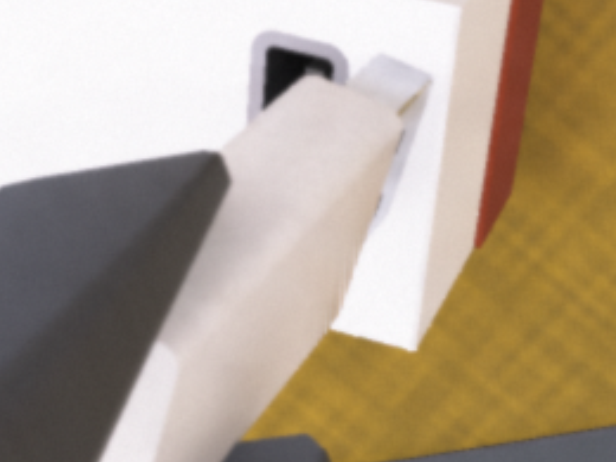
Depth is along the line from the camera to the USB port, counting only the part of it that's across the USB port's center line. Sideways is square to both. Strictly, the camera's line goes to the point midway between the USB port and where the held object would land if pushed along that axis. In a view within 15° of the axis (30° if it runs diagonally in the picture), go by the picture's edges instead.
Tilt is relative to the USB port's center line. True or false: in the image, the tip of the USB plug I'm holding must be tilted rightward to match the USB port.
False

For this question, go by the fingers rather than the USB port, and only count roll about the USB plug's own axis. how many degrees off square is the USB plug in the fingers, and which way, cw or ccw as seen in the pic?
30° cw

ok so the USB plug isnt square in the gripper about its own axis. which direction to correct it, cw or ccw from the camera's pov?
ccw

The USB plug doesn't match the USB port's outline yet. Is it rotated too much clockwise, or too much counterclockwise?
It's rotated too much clockwise.

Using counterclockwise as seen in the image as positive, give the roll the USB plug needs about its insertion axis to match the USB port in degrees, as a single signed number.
10

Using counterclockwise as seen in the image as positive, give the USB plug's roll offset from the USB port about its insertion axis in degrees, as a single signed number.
-10

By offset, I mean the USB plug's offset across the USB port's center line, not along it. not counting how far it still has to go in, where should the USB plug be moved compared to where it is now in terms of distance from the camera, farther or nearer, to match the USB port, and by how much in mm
farther, 5 mm

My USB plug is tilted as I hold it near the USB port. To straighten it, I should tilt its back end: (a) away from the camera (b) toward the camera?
a

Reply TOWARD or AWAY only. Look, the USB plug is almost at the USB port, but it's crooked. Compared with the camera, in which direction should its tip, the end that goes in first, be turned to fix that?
TOWARD

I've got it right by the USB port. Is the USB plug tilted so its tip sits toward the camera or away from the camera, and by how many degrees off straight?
Tip away from the camera, 2°

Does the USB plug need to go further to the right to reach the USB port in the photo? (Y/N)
N

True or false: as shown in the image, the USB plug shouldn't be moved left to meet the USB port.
False
